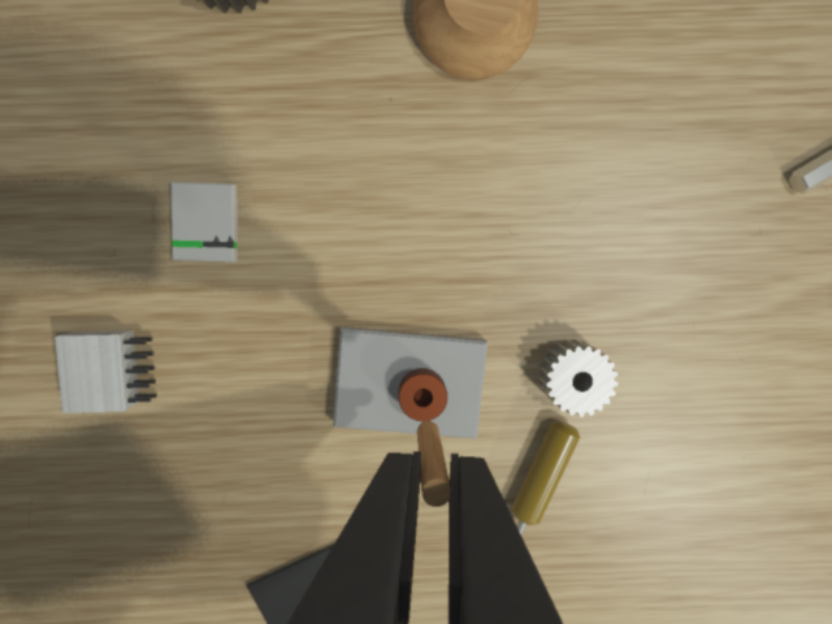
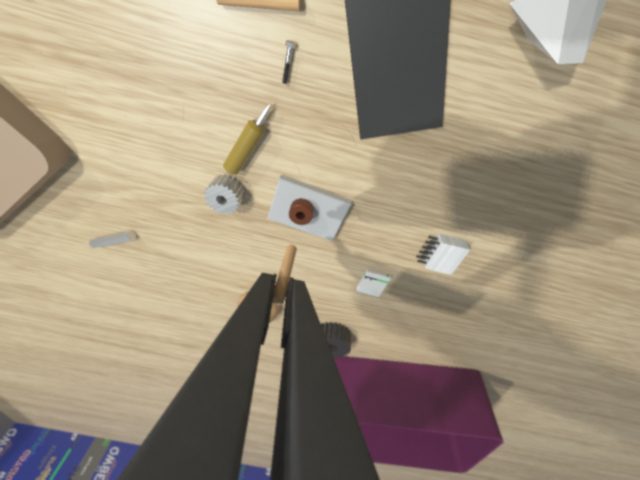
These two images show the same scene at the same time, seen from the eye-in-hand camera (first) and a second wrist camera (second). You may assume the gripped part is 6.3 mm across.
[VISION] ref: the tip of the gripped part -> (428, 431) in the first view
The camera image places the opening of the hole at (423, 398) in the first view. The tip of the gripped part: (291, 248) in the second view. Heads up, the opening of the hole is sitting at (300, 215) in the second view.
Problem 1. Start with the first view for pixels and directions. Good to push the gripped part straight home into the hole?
Yes. It's lined up and straight, so guide it straight in.
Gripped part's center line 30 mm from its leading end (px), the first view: (434, 475)
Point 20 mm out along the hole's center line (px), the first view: (425, 415)
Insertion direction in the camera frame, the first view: [-0.03, -0.12, 0.99]
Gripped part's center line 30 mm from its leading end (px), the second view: (281, 287)
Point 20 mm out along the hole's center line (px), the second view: (295, 233)
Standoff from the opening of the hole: 34.4 mm
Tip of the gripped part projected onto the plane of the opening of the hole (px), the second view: (300, 215)
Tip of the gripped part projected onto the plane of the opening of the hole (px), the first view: (423, 398)
